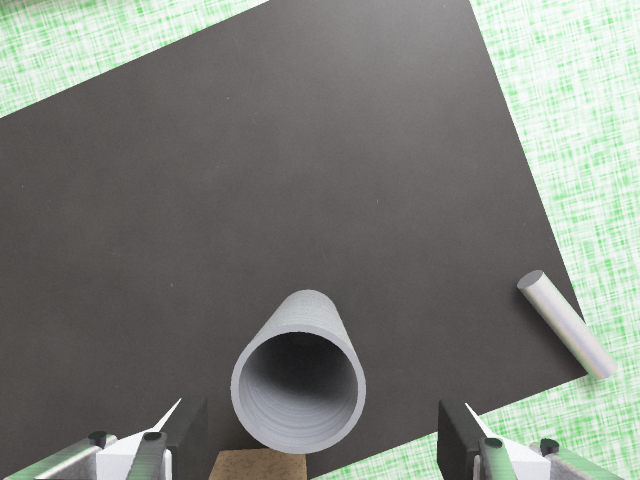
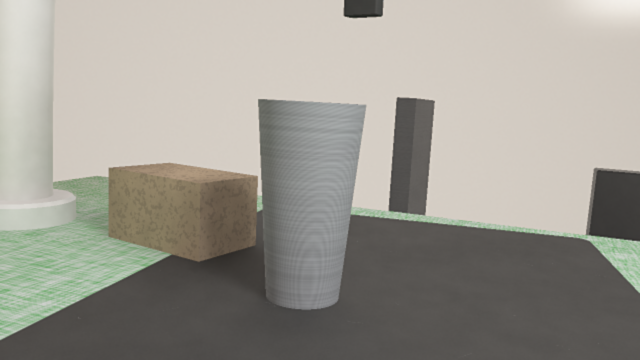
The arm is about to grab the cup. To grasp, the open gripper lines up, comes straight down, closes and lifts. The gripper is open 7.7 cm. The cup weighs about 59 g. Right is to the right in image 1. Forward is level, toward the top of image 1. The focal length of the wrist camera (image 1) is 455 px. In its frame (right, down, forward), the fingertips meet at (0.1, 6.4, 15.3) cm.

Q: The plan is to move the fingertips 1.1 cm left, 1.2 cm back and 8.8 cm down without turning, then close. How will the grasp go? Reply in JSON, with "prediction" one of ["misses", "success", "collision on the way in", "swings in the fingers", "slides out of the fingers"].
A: {"prediction": "success"}

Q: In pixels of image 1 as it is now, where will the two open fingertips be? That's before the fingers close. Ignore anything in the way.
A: (231, 363) and (376, 366)

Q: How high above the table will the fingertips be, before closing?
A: 7.7 cm
